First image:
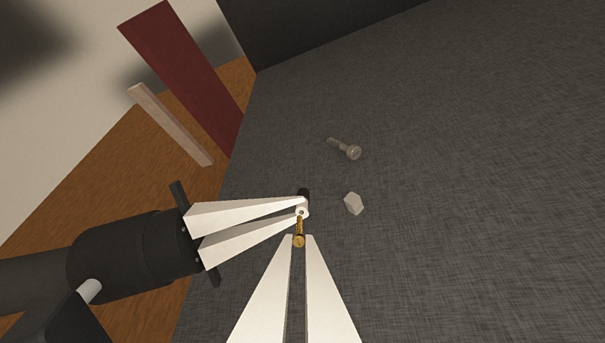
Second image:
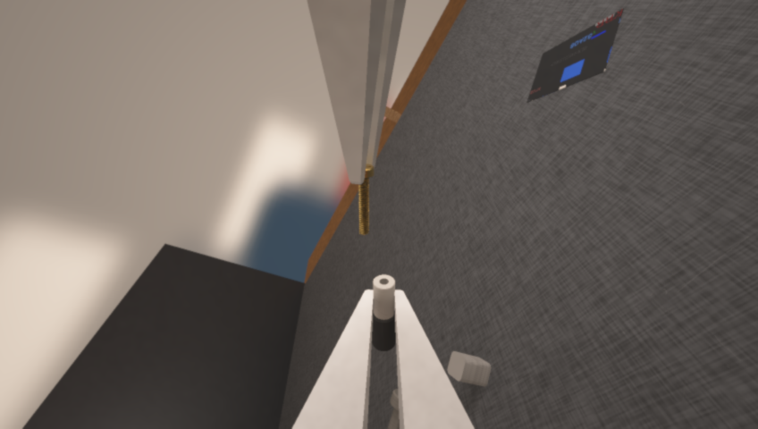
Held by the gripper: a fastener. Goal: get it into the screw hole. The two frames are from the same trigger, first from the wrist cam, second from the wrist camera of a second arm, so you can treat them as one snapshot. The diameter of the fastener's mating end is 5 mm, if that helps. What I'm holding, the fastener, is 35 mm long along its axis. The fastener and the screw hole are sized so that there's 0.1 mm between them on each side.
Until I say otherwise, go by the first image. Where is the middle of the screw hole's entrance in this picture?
(301, 212)
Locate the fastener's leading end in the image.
(299, 217)
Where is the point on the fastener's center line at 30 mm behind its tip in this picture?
(298, 238)
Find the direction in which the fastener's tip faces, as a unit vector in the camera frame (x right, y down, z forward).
[0.01, -0.31, 0.95]
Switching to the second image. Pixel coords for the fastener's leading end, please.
(364, 232)
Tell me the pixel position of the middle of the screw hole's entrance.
(384, 281)
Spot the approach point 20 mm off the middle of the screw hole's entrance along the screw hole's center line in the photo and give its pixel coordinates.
(384, 251)
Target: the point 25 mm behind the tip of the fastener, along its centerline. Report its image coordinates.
(363, 186)
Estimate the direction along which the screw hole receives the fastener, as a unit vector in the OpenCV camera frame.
[0.01, 0.88, 0.47]
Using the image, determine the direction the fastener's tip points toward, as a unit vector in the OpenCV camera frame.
[-0.02, 0.90, 0.44]
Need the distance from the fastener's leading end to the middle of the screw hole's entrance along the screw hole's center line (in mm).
29.6 mm
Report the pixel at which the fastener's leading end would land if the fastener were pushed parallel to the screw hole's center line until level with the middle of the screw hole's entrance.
(365, 278)
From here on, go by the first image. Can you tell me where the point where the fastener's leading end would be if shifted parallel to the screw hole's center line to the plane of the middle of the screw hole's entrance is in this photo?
(301, 202)
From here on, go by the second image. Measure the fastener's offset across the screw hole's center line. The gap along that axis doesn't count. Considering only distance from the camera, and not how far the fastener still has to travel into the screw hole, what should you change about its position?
Move it closer to the camera
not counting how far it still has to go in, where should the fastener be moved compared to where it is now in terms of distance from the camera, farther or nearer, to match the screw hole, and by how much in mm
nearer, 2.9 mm
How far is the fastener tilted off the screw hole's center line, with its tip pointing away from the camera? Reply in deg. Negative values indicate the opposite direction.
-2
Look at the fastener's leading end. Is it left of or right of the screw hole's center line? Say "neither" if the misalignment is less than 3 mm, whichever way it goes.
left
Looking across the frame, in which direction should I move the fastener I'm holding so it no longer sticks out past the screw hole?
To the right.
